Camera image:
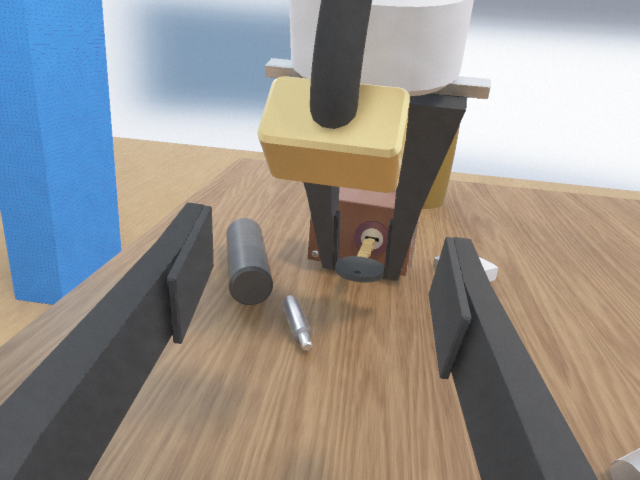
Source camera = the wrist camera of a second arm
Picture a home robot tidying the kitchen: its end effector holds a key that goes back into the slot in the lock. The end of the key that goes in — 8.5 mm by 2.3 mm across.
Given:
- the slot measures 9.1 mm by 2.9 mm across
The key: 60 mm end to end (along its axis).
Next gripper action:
It's lined up and straight, so push it straight in.

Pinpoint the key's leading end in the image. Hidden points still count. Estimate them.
[371, 240]

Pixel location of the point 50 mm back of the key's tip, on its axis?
[358, 271]

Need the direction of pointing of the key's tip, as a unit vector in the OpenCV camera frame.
[0.24, -0.35, 0.91]

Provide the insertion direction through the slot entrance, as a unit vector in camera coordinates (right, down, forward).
[0.24, -0.35, 0.91]

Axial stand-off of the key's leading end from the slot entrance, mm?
2 mm

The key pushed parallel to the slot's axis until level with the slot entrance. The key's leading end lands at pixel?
[372, 239]

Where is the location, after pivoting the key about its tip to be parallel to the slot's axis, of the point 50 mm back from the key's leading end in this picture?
[358, 271]

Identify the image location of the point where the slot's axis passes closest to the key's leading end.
[371, 240]
